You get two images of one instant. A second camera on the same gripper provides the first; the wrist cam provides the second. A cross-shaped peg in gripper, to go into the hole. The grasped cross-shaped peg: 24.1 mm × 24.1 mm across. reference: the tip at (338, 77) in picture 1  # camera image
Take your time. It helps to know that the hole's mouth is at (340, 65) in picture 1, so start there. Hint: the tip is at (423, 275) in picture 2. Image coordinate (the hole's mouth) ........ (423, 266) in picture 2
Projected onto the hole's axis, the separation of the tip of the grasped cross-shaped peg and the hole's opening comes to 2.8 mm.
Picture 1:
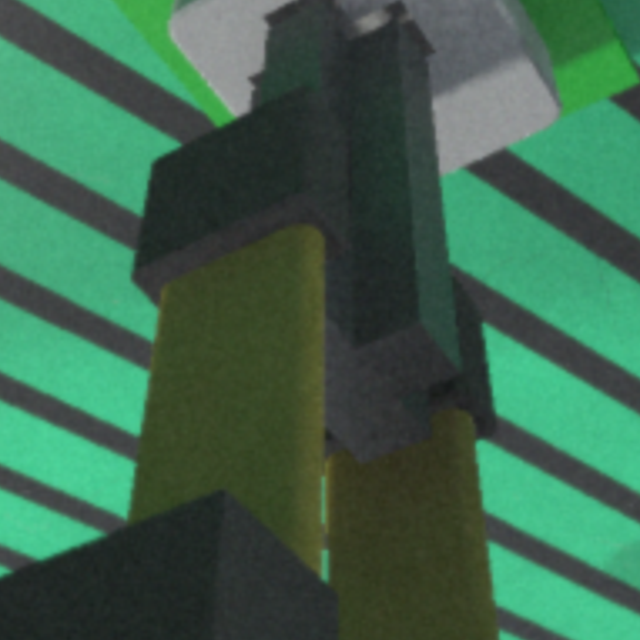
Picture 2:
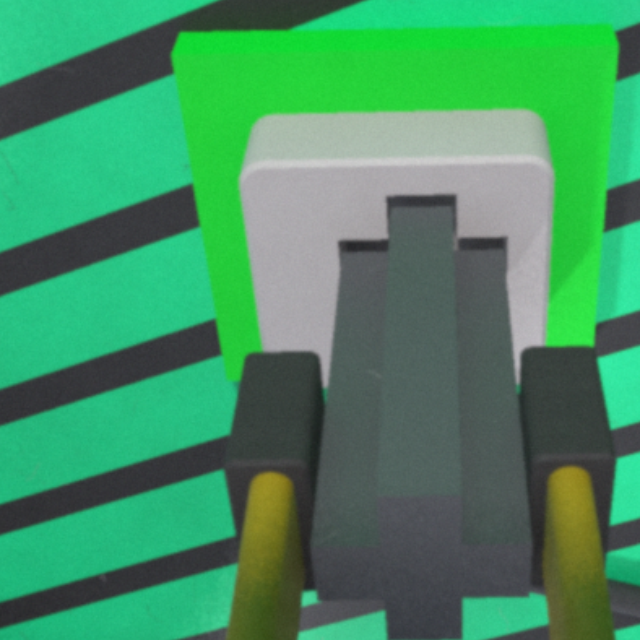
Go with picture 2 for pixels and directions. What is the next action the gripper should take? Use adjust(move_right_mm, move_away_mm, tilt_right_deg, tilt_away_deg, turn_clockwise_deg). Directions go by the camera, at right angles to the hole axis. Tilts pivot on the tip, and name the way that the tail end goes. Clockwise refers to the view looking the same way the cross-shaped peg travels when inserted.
adjust(0.0, 0.3, 0, 1, 0)
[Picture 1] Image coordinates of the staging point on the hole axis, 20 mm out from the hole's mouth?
(342, 149)
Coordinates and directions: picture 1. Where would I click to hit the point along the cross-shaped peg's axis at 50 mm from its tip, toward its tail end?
(340, 333)
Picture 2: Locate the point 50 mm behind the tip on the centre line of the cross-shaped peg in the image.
(422, 519)
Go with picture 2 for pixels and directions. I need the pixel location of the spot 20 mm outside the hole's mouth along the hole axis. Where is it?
(423, 348)
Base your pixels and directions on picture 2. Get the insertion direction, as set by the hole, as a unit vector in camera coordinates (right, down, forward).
[-0.01, -0.62, 0.79]
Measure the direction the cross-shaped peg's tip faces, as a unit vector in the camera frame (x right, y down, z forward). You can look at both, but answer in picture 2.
[-0.01, -0.61, 0.79]
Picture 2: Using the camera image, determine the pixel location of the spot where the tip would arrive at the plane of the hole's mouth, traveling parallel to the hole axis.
(423, 265)
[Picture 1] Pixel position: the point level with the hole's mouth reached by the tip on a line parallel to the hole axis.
(338, 66)
